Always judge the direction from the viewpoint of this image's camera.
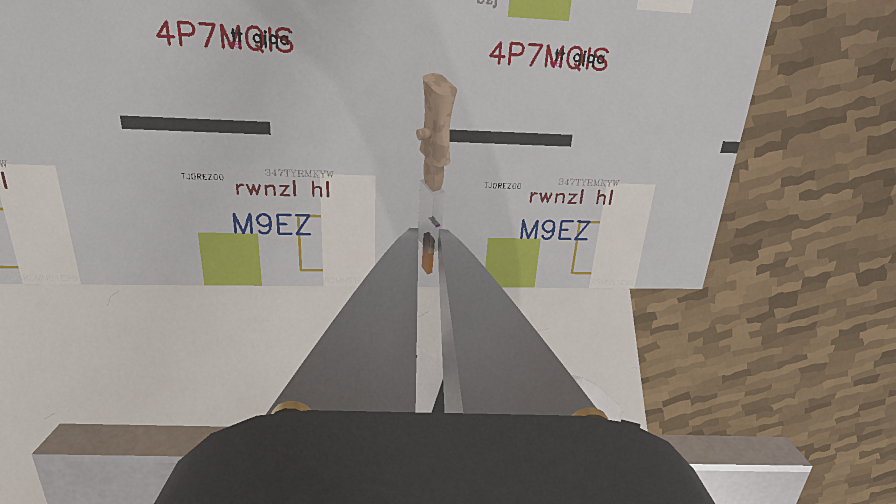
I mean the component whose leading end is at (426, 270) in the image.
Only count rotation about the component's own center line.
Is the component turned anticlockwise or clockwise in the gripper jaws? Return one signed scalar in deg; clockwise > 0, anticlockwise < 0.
-30
